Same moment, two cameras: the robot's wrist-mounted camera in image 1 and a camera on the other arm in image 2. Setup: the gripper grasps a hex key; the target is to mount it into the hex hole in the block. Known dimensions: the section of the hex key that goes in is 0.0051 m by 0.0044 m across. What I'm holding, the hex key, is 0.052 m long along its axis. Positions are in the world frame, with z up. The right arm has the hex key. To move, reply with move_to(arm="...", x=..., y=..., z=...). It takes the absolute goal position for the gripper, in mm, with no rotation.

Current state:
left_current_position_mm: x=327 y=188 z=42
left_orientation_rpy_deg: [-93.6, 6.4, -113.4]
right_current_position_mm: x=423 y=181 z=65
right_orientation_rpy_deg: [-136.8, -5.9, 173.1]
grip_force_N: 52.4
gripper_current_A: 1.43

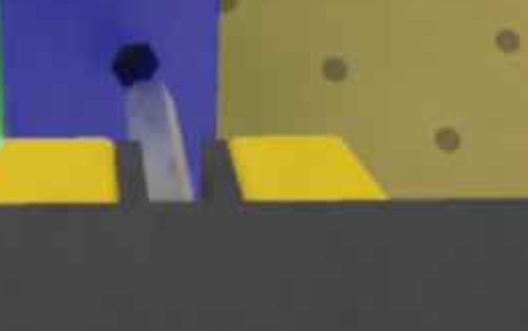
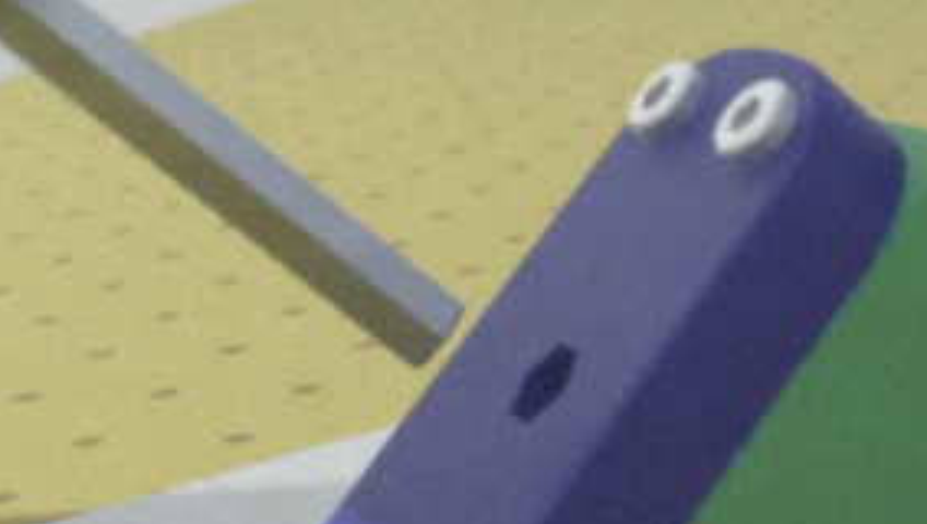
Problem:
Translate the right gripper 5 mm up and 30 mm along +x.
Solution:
move_to(arm="right", x=453, y=181, z=70)
